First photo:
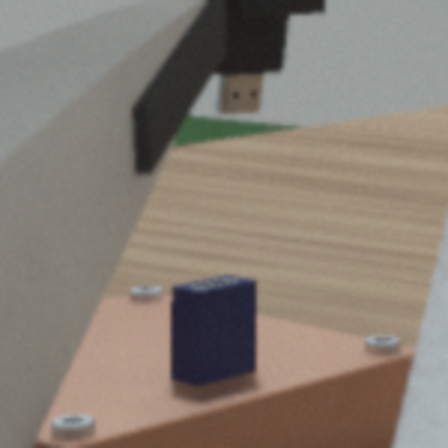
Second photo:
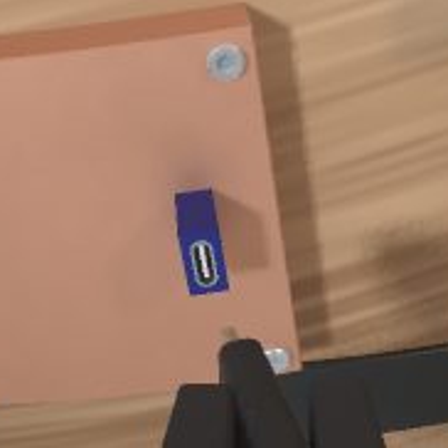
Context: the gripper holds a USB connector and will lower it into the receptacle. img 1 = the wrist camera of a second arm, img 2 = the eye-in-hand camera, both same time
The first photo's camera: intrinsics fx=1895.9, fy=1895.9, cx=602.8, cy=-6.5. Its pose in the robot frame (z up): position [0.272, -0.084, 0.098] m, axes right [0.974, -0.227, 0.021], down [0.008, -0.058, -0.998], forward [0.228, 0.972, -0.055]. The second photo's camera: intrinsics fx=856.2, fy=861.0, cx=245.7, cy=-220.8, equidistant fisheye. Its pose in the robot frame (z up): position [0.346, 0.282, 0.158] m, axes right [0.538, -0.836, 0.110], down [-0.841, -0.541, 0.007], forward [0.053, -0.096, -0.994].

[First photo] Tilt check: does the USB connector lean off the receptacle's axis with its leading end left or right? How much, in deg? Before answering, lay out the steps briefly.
Leading end at (238, 112)
10 mm back along its center line: (244, 53)
If it were straight, that would be at (238, 52)
The difference has a component of 5.7 px right
At about 6.19 px/mm, that's 5.7 / 6.19 = 0.9 mm
Its tail end leans asin(0.9 / 10) = 5° that way, so its leading end points left
So: left, 5°
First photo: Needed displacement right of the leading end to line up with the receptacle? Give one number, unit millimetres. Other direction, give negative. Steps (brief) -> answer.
Leading end at (238, 112), receptacle at (214, 283)
Gap along the axis ≈ 28.3 mm
Pushed straight in, it lands at (236, 281)
Its miss has a component of 21.9 px right
Scale that way ≈ 6.16 px/mm
Offset = 21.9 / 6.16 = 3.6 mm
So: -3.6
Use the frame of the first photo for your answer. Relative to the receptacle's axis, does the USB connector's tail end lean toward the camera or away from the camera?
toward
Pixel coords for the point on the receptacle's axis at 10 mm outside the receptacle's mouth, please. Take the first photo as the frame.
(215, 223)
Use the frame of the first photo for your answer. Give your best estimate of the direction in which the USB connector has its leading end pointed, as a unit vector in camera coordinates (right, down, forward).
[-0.13, 0.98, 0.14]
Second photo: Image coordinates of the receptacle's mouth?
(204, 264)
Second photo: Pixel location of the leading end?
(228, 349)
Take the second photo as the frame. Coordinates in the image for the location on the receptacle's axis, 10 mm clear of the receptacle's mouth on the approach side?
(208, 296)
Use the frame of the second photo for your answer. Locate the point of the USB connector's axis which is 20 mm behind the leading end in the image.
(267, 440)
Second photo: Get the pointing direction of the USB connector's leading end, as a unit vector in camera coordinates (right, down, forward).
[-0.24, 0.01, 0.97]
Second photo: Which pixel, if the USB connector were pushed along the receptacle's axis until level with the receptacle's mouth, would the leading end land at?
(212, 247)
